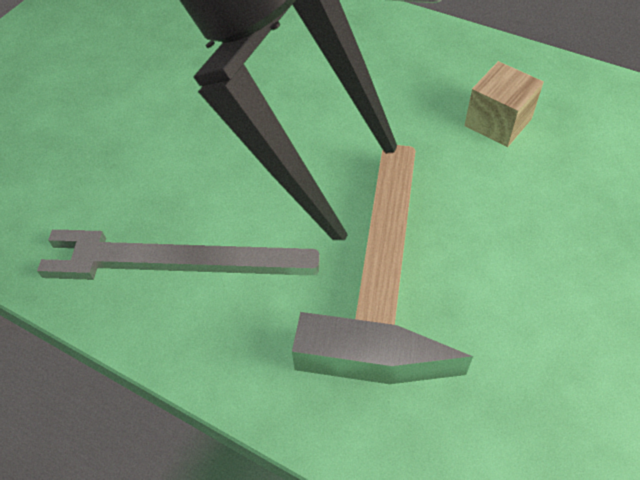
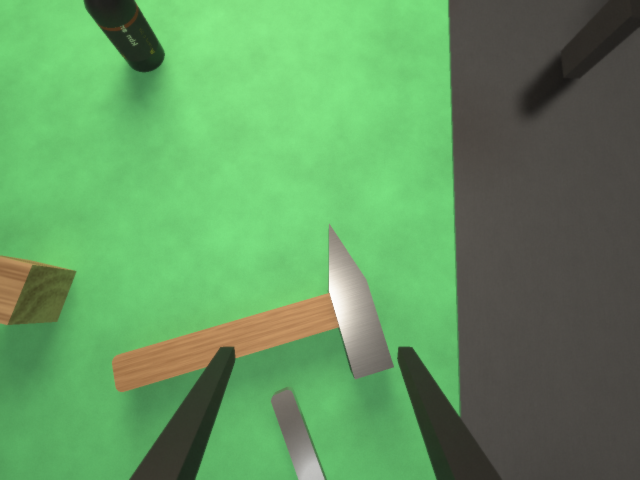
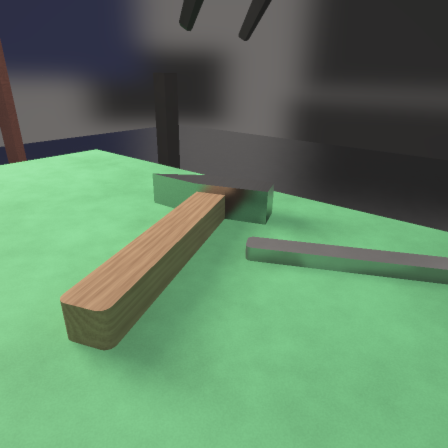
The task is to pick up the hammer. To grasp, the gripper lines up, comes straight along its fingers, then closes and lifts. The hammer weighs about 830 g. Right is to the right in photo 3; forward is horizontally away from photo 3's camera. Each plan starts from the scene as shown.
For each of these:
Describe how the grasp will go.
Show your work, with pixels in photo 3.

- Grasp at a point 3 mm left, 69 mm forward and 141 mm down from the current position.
Open fingertips: (194, 198) and (230, 182)
Their height above the table: 12 mm
Way in: a finger hits the hammer at (203, 182).
Answer: A finger hits the hammer on the way in.

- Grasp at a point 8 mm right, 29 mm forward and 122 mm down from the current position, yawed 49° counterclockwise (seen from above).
Open fingertips: (216, 174) and (234, 195)
Their height above the table: 31 mm
Way in: clear.
The fingers overlap it by 3 mm from their tips.
They meet a corner or a slope.
That's too steep for friction to hold.
Answer: It slips out of the fingers as they lift.
